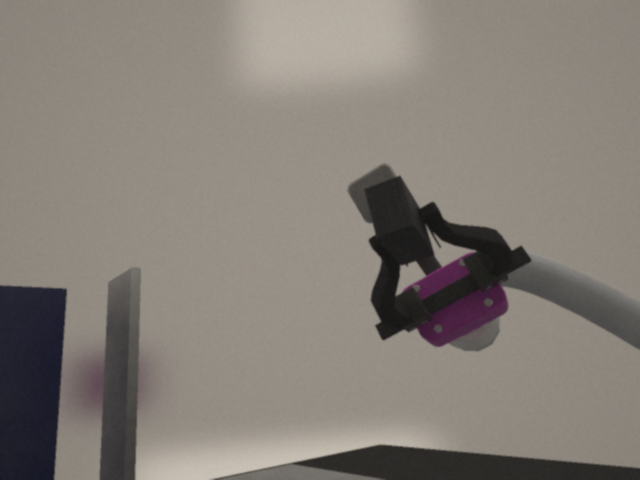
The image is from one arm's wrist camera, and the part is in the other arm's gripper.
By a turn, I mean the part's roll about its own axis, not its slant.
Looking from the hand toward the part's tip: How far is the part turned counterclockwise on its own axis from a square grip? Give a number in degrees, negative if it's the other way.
13
